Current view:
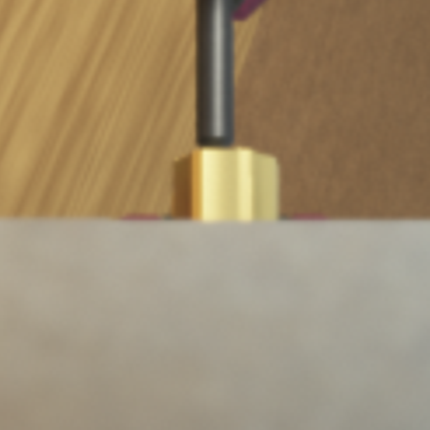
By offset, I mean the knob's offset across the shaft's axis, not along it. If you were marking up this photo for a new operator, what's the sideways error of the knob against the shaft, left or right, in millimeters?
Right, 1.7 mm

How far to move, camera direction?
9.8 mm away from the camera.

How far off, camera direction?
9.8 mm too close to the camera.
